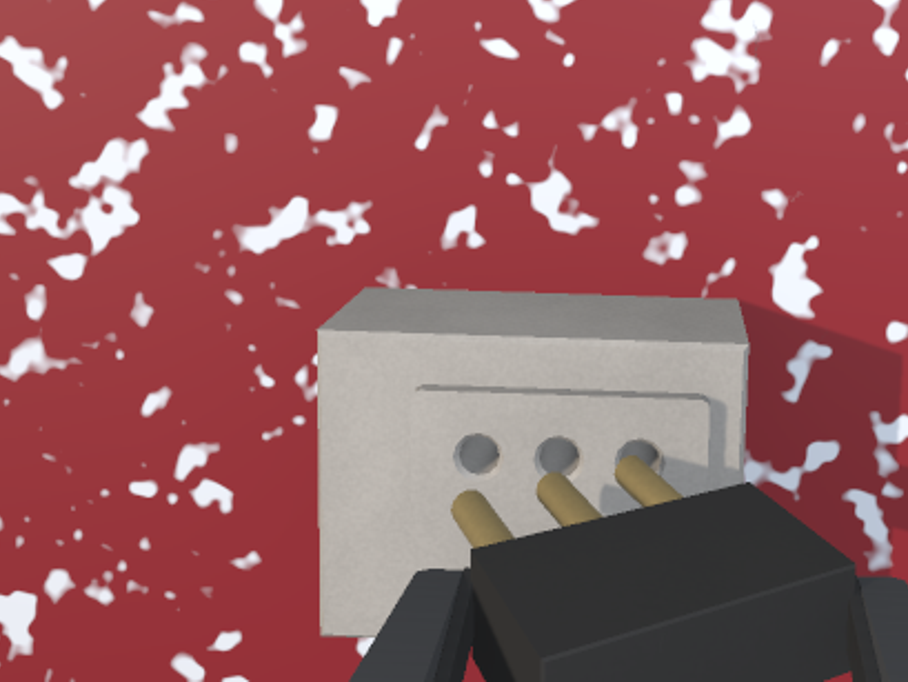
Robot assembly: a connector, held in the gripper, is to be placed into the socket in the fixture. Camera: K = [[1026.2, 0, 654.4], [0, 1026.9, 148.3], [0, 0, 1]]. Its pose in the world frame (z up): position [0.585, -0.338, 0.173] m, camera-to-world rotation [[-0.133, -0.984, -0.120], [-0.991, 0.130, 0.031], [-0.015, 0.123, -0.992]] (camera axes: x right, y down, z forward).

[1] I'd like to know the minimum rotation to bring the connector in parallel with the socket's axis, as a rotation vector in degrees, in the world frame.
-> [-28, 5, 0]
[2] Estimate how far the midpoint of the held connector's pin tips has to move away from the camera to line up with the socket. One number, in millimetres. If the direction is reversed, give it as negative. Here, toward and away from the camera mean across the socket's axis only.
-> 0.2
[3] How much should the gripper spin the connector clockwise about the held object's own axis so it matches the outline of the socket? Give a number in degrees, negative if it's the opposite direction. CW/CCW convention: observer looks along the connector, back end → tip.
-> 1
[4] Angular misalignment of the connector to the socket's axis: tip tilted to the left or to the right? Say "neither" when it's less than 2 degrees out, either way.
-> Left
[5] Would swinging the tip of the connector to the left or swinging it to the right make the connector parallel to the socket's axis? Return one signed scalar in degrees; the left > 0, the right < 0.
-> -28
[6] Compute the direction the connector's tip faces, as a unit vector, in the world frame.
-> [0.09, 0.47, -0.88]
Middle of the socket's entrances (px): [559, 460]
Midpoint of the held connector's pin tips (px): [551, 487]
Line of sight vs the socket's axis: 25 degrees
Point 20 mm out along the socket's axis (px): [542, 525]
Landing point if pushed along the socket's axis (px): [559, 459]
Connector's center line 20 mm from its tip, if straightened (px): [532, 563]
